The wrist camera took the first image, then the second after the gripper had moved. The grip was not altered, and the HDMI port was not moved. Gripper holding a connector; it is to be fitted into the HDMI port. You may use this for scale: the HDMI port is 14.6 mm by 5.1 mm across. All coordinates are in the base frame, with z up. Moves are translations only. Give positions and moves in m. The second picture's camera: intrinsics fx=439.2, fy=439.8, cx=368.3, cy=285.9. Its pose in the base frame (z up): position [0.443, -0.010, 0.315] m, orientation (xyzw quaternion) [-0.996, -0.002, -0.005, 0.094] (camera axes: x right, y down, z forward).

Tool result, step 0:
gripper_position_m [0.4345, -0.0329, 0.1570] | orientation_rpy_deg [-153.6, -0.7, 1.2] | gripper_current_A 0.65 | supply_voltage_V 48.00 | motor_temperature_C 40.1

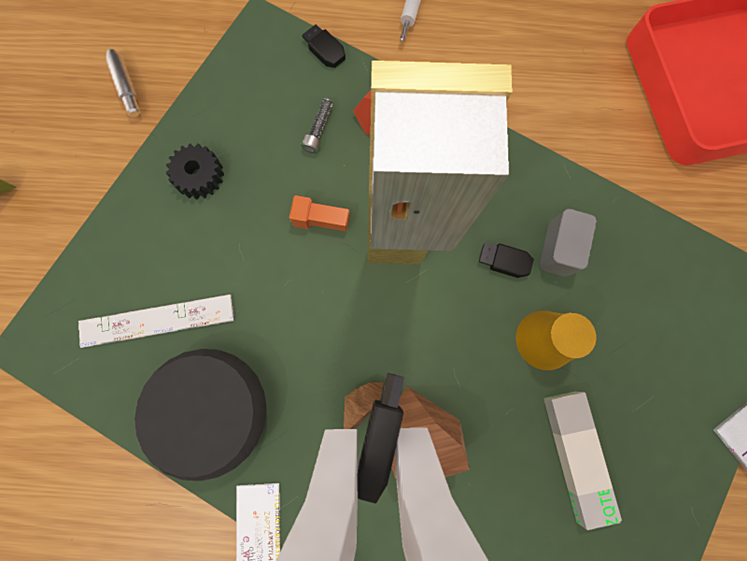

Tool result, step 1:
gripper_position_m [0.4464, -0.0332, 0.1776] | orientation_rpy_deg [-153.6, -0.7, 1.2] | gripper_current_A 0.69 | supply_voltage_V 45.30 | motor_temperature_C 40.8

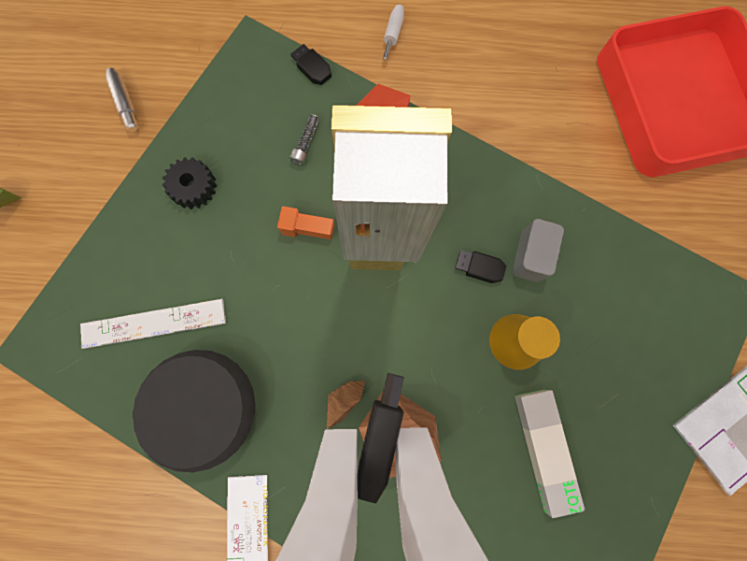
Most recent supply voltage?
45.30 V

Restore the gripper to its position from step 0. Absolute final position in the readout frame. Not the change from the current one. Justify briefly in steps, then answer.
Now at [0.4464, -0.0332, 0.1776]
Move by [-0.0119, 0.0003, -0.0206]
x: 0.4464 - 0.0119 = 0.4345
y: -0.0332 + 0.0003 = -0.0329
z: 0.1776 - 0.0206 = 0.1570
Answer: [0.4345, -0.0329, 0.1570]
